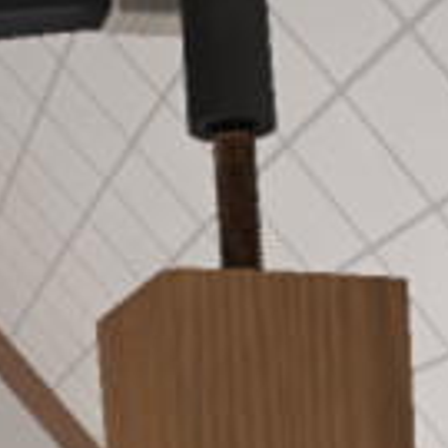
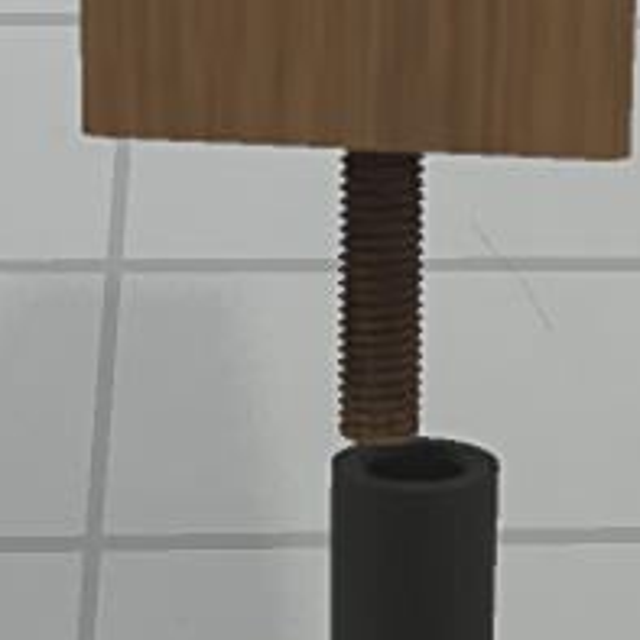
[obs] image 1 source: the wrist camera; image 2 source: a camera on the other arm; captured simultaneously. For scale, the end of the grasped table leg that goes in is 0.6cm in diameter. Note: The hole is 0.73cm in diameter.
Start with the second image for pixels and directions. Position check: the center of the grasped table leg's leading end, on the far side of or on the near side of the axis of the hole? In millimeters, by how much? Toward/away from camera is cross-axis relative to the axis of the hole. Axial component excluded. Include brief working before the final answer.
The second image: tip at [379, 433], hole at [415, 462]
The first image: tip at [233, 138], hole at [232, 128]
Let g be the gap along the axis, d the offset away from the second image's camera, and s the offset to the right in the second image
s ≈ -2.6 mm
In the second image it looks 2.1 mm out along the axis: 0.94 g + 0.33 d = 2.1
In the first image it looks 0.1 mm across the axis (right is positive): 0.95 d - 0.3 s = 0.1
Solving: g = 2.5 mm, d = -0.7 mm
So: 0.7 mm to the near side
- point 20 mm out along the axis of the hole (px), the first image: [241, 267]
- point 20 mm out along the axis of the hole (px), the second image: [420, 191]
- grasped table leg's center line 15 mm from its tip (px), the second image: [381, 228]
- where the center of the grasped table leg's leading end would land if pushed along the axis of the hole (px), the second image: [379, 465]
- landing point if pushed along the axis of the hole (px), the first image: [232, 121]
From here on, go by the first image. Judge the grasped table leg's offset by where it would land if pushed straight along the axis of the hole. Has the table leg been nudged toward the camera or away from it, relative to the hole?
Toward it
